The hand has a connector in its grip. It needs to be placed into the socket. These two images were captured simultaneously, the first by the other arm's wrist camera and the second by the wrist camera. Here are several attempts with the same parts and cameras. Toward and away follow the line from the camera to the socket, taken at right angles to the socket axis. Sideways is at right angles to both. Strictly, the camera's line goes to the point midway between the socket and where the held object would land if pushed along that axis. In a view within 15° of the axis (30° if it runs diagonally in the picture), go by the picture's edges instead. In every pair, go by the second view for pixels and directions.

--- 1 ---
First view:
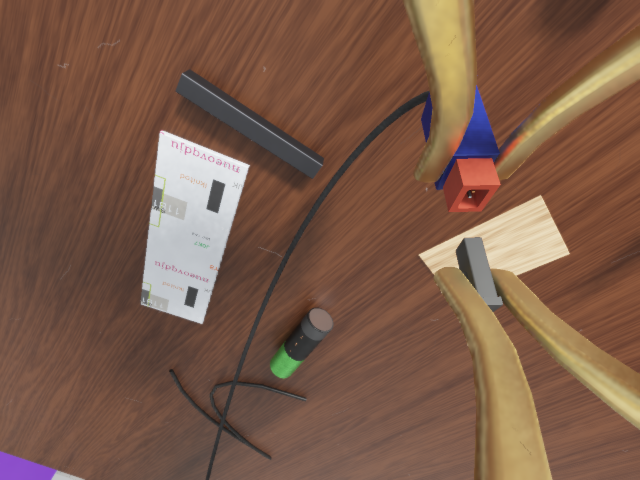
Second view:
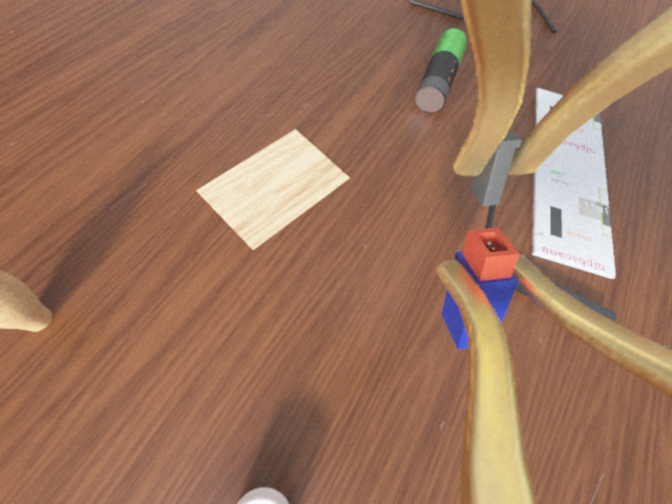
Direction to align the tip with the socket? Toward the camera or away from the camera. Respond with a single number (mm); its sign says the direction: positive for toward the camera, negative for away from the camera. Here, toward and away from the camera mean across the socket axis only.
7.7
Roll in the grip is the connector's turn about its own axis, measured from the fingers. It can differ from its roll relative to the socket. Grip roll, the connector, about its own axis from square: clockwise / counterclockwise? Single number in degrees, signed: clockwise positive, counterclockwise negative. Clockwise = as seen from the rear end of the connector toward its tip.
-10.0
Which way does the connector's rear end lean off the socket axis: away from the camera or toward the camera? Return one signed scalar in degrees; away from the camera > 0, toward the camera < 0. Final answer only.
0.0
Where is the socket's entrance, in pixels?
(492, 241)
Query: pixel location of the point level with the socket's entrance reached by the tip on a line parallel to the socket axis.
(478, 223)

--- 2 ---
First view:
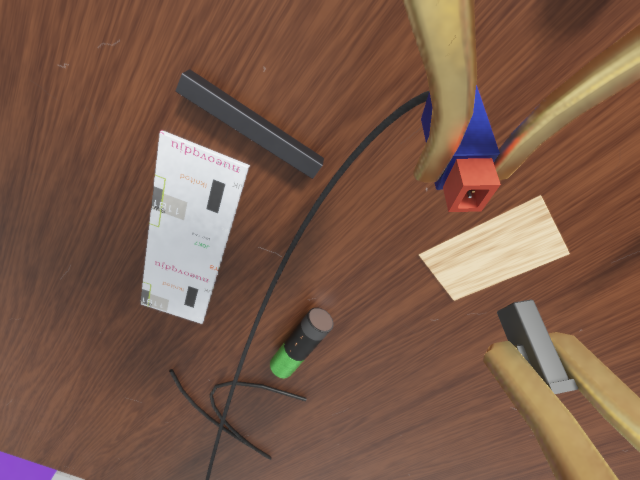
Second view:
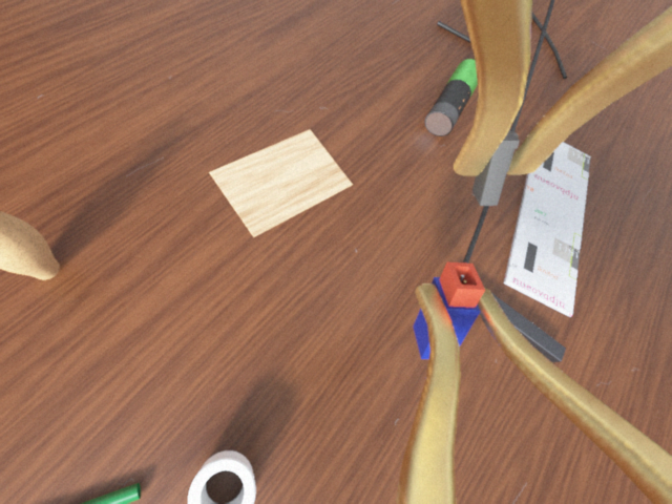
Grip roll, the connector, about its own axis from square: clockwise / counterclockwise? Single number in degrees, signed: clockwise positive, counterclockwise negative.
0.0
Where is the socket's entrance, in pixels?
(465, 275)
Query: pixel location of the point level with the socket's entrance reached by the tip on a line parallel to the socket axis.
(451, 269)

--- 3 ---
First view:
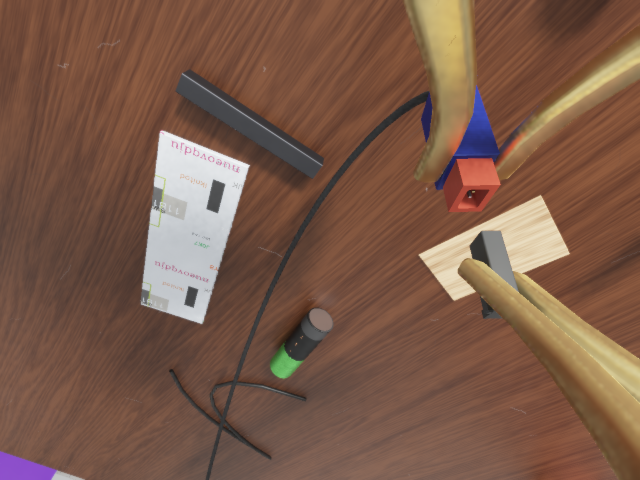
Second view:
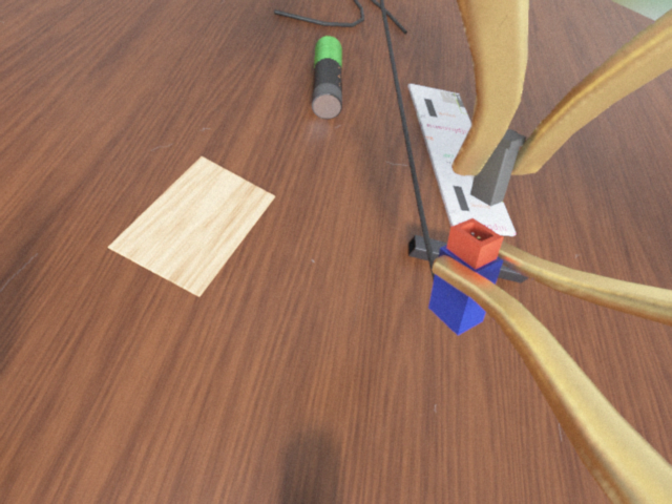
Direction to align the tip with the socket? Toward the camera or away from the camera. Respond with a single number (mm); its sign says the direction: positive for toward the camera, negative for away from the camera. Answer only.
-0.2
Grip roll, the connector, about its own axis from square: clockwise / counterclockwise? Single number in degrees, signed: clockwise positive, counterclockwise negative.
-30.4
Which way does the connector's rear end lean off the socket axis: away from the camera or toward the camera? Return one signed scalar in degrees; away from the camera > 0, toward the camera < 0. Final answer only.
0.4
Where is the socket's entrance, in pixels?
(476, 231)
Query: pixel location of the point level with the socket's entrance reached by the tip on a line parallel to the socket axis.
(477, 231)

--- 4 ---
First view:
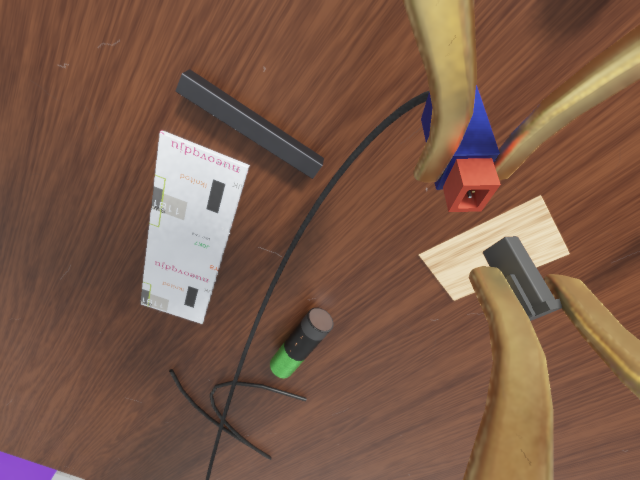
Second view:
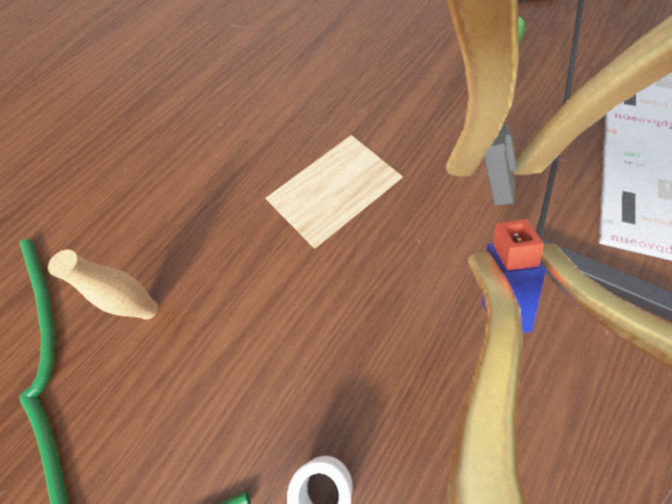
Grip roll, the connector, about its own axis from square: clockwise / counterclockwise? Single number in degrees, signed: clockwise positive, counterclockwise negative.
23.3
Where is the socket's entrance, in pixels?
(518, 233)
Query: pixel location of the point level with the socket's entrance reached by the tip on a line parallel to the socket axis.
(500, 231)
